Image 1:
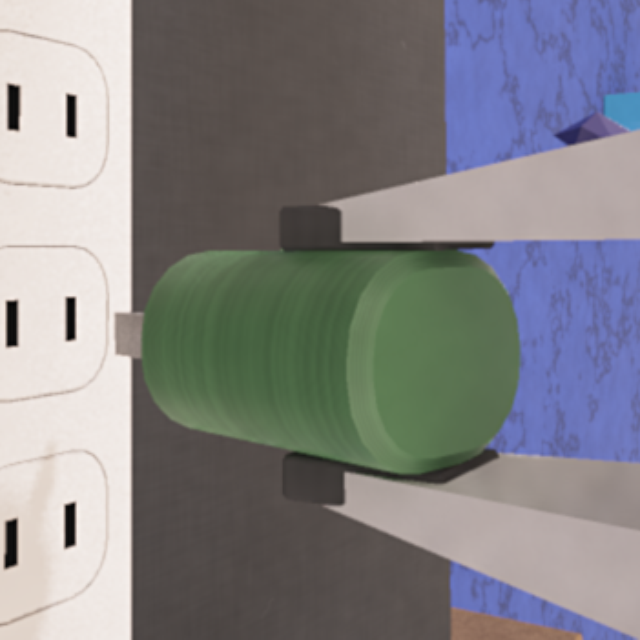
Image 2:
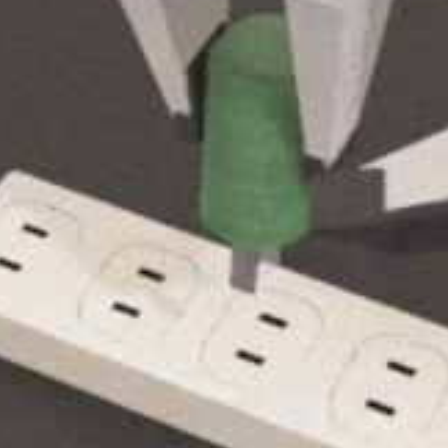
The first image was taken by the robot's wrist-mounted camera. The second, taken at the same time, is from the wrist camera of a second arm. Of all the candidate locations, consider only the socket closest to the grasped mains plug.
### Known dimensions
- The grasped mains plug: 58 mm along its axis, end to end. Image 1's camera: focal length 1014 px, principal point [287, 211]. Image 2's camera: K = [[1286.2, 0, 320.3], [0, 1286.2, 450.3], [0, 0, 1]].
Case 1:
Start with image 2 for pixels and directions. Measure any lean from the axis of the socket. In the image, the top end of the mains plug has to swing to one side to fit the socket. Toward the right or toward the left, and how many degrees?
Toward the left, 7°
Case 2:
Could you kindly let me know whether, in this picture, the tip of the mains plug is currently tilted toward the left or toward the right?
The tip is tilted toward the left.
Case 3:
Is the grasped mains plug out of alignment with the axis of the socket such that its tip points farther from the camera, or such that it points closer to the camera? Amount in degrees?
Closer, 13°
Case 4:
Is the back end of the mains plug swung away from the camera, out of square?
Yes
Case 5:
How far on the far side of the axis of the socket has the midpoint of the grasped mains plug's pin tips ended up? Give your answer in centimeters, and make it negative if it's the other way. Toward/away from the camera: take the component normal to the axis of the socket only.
-0.01
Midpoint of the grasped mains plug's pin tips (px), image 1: [153, 330]
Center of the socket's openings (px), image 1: [42, 321]
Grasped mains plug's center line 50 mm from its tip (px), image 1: [398, 354]
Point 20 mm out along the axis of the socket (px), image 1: [133, 325]
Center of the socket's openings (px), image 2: [261, 338]
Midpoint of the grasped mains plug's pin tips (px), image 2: [254, 276]
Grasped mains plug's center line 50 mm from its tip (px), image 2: [272, 79]
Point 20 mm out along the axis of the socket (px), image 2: [258, 286]
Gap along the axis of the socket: 2.37 cm
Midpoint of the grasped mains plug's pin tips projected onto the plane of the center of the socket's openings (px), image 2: [258, 339]
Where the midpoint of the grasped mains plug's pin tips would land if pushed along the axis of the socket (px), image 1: [44, 324]
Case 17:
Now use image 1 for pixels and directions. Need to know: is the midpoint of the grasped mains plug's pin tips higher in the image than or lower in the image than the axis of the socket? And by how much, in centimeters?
Lower, 0.05 cm
